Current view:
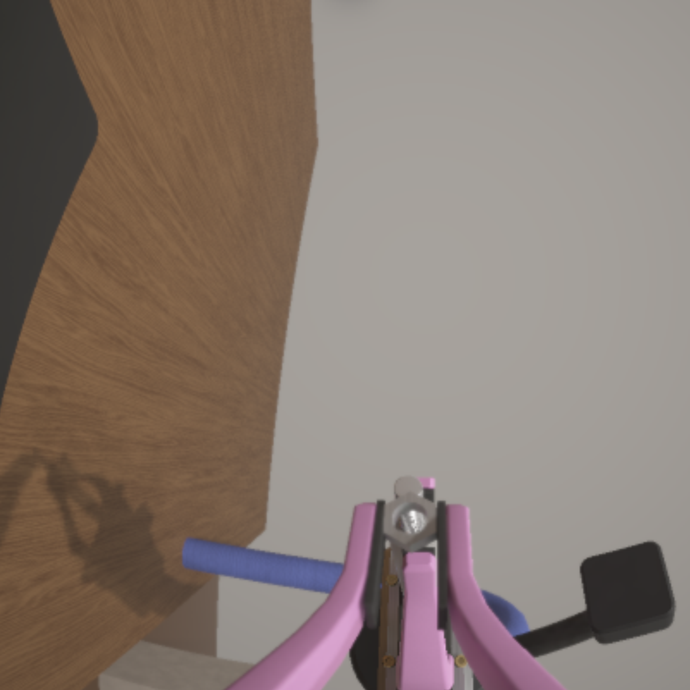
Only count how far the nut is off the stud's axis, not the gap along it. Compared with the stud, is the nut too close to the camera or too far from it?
Too close

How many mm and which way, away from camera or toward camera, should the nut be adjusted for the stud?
9 mm away from the camera.
